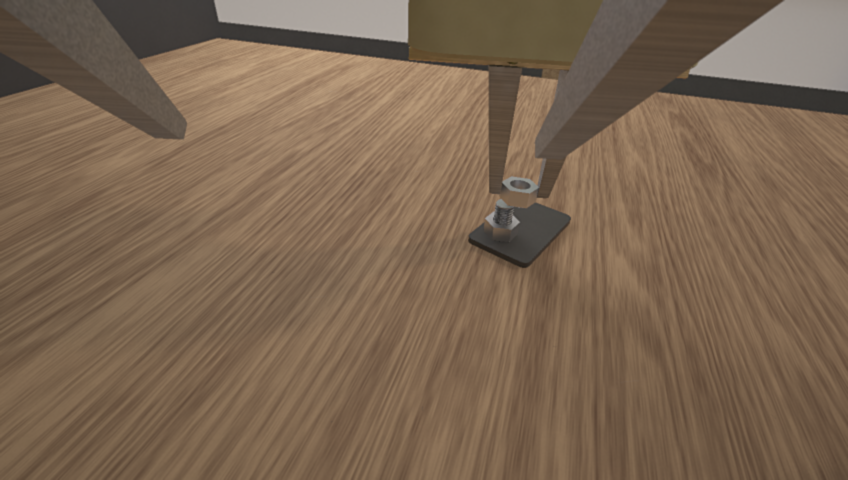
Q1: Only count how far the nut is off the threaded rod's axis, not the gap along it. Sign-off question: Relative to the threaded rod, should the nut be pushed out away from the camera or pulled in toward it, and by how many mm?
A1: Out away from the camera, 3 mm
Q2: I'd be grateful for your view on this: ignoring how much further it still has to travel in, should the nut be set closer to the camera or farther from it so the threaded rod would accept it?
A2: farther
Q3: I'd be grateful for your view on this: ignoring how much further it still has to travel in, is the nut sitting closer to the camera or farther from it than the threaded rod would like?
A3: closer
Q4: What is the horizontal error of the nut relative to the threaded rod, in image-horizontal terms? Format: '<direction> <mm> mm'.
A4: right 7 mm
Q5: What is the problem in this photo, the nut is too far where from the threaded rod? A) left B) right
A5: B
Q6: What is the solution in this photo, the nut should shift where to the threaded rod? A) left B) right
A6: A
